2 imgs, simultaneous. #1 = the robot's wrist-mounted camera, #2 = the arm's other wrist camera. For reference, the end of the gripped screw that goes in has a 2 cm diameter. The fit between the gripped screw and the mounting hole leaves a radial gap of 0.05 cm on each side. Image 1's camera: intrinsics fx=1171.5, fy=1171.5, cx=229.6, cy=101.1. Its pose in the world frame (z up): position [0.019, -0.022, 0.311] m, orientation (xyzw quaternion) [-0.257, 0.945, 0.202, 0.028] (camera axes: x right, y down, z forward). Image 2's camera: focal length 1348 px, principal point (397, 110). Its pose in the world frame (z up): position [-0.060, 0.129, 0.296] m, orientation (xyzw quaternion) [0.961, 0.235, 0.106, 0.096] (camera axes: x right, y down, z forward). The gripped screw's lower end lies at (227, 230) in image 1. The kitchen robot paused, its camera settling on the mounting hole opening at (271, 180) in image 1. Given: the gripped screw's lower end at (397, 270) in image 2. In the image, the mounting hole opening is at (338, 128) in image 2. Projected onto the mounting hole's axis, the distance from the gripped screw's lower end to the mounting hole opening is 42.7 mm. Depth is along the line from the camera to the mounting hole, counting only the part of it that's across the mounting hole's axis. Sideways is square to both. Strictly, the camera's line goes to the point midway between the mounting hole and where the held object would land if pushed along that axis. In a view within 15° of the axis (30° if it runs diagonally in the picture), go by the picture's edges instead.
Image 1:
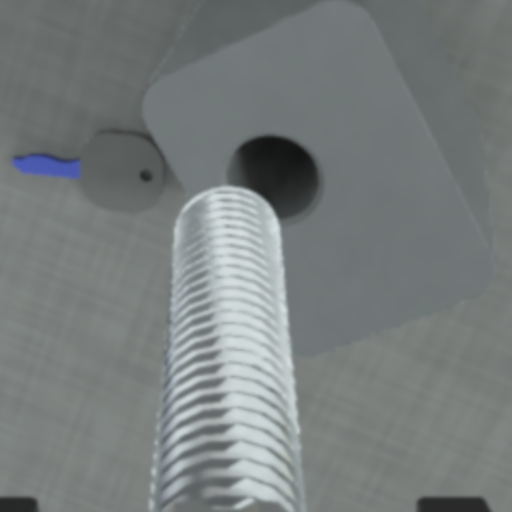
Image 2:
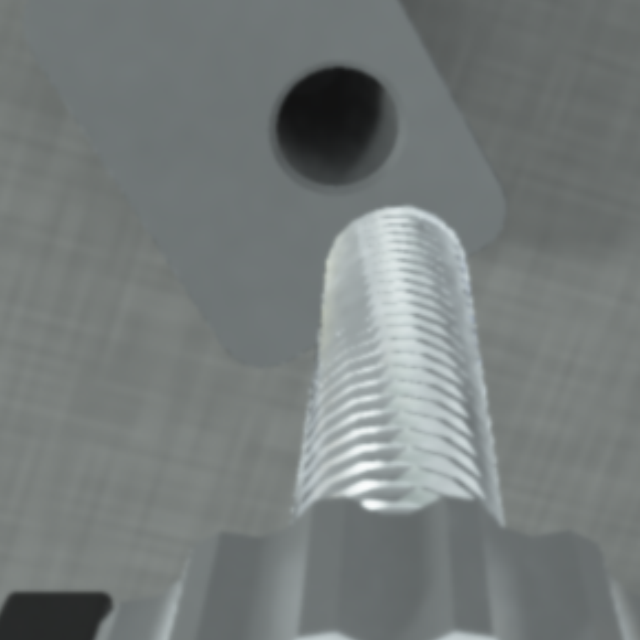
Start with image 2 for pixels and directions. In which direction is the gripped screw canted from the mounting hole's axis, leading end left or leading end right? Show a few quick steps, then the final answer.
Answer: Leading end at (397, 270)
50 mm back along its center line: (397, 442)
If it were straight, that would be at (473, 437)
The difference has a component of 71.2 px left
At about 9.61 px/mm, that's 71.2 / 9.61 = 7.4 mm
Its tail end leans asin(7.4 / 50) = 9° that way, so its leading end points right
So: Right
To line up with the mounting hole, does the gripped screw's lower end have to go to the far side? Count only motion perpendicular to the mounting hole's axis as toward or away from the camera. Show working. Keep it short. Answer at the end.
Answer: Image 2: leading end at (397, 270), mounting hole at (338, 128)
Image 1: leading end at (227, 230), mounting hole at (271, 180)
Let g be the gap along the axis, d the offset away from image 2's camera, and s the offset to the right in image 2
s ≈ -1.0 mm
In image 2 it looks 21.4 mm out along the axis: 0.27 g + 0.96 d + 0.01 s = 21.4
In image 1 it looks 11.3 mm out along the axis: 0.45 g - 0.71 d + 0.54 s = 11.3
Solving: g = 42.6 mm, d = 10.3 mm
So: No
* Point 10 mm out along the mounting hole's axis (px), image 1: (266, 200)
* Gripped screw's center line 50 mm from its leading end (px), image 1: (227, 390)
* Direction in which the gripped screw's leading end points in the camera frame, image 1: [0.00, -0.37, 0.93]
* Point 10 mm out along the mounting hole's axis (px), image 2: (345, 144)
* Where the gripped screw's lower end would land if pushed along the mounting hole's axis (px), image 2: (357, 182)
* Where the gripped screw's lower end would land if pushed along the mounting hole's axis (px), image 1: (258, 140)
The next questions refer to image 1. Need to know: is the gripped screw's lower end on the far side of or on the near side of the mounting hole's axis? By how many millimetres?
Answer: Near side, 8.5 mm
